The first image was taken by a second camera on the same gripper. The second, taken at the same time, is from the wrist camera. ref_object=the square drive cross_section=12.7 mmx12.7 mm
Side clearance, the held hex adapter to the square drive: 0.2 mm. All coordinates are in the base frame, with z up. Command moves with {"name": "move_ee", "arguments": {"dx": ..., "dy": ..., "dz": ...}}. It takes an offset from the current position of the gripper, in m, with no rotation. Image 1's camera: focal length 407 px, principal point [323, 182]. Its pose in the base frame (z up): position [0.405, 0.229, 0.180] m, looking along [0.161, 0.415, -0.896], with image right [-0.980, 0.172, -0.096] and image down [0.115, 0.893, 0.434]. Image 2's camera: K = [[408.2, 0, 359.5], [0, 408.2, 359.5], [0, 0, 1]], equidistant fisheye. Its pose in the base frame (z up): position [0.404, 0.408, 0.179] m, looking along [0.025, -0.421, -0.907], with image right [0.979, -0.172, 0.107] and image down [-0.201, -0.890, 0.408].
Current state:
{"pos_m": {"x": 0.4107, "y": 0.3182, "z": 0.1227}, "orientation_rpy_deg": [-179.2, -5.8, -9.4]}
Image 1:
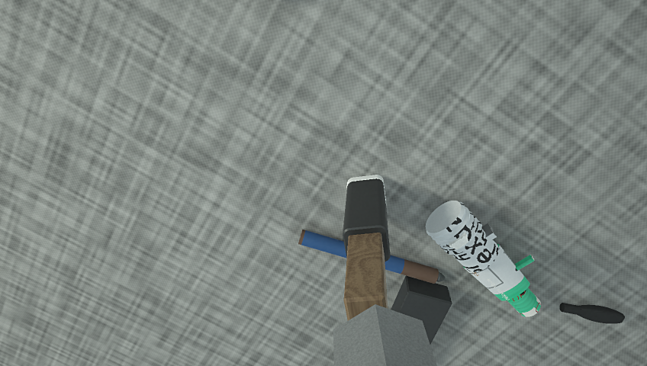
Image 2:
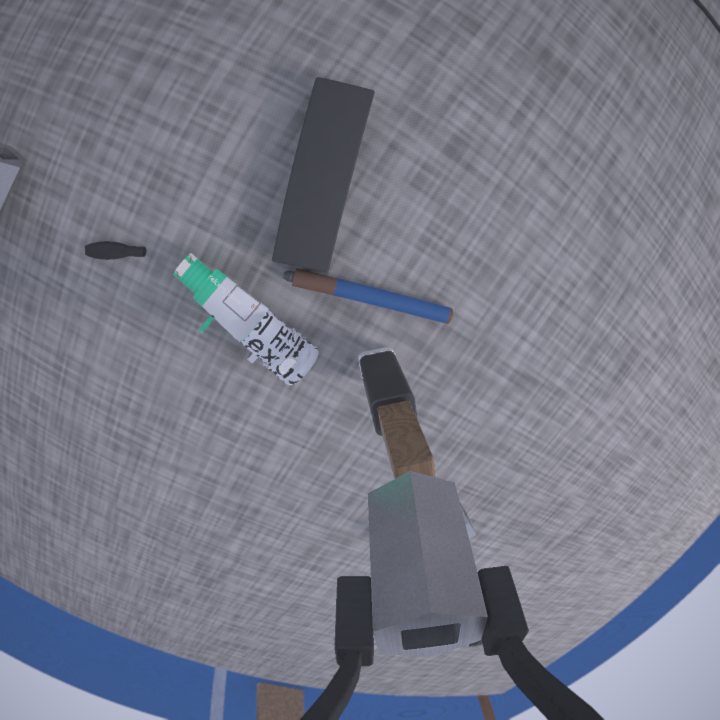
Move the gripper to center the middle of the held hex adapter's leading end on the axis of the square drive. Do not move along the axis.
{"name": "move_ee", "arguments": {"dx": 0.0036, "dy": -0.0004, "dz": 0.0000}}
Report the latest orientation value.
[-179.2, -5.8, -9.4]
